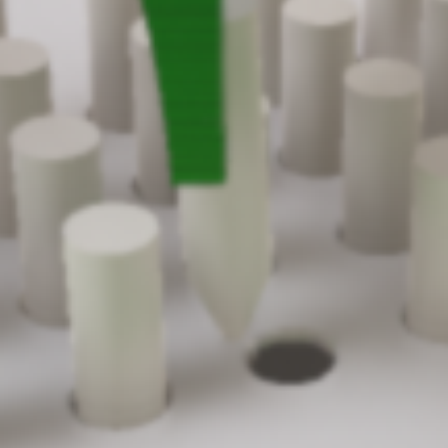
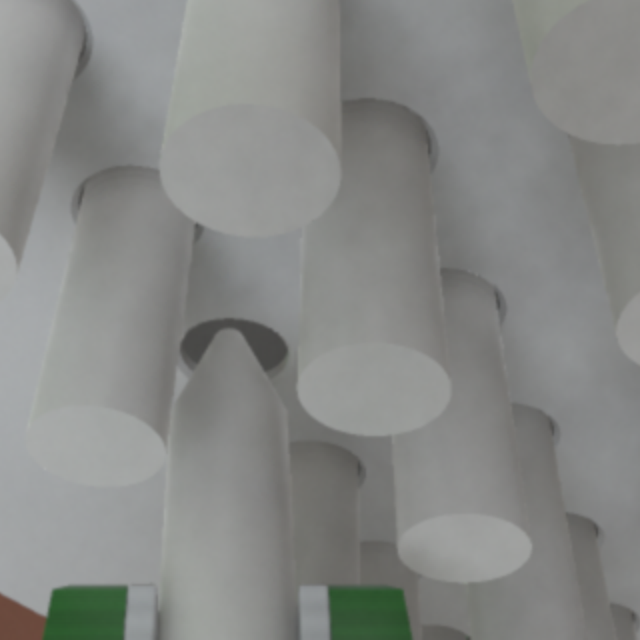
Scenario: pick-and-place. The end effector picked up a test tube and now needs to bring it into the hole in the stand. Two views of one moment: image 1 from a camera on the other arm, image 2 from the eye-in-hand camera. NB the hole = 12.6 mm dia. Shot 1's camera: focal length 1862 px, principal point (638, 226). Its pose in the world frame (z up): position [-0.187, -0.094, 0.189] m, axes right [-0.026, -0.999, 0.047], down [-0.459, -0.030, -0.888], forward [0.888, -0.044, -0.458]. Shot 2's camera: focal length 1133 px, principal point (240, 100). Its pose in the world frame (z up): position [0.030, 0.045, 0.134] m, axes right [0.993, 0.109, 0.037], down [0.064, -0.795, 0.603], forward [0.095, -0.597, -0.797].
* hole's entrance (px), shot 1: (291, 355)
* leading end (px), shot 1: (233, 335)
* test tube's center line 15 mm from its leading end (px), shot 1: (226, 242)
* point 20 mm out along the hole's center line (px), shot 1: (291, 237)
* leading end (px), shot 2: (228, 337)
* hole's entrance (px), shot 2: (233, 357)
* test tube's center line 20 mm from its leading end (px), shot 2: (228, 500)
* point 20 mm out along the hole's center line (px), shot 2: (221, 516)
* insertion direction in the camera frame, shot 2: [0.06, -0.64, 0.77]
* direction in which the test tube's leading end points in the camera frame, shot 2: [0.00, -0.60, 0.80]
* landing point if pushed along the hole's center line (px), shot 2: (231, 312)
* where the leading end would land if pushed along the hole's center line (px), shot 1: (233, 356)
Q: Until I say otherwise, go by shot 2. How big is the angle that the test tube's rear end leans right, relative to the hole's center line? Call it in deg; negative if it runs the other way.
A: 4
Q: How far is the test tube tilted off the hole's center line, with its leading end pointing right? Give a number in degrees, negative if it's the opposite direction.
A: -4
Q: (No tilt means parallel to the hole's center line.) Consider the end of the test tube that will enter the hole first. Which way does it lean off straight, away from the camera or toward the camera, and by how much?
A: Away from the camera, 3°
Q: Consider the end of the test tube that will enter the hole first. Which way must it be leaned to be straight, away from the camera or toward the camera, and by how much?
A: Toward the camera, 3°
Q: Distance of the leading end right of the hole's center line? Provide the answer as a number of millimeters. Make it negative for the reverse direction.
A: -0.7
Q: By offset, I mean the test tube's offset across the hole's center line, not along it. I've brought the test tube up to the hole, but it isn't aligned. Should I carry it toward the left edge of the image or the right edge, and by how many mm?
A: The right edge, 0.7 mm
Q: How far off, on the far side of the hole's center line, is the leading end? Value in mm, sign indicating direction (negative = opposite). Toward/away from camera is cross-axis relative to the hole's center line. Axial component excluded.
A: -8.0
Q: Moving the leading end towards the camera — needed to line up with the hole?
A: no
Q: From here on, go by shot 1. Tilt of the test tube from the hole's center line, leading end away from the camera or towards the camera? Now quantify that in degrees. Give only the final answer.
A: 4° towards
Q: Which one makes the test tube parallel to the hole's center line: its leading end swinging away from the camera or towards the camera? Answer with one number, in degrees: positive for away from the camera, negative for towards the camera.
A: 4
